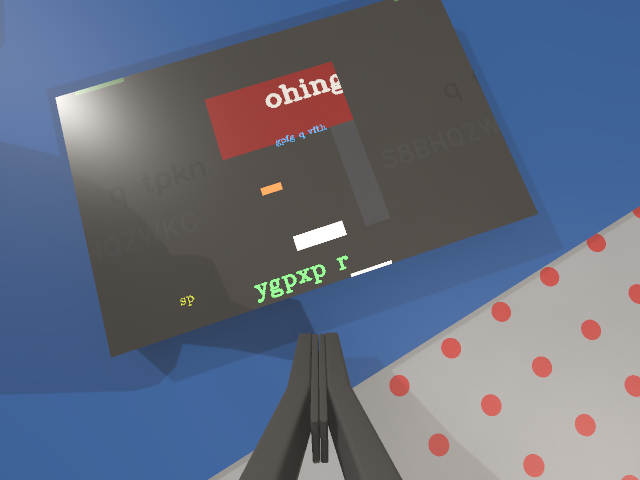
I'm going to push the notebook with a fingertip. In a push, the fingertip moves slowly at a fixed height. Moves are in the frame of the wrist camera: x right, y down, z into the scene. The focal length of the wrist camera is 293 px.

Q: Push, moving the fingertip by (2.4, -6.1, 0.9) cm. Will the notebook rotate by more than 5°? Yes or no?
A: Yes

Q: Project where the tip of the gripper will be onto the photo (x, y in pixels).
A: (385, 174)

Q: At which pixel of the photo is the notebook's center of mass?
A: (290, 161)
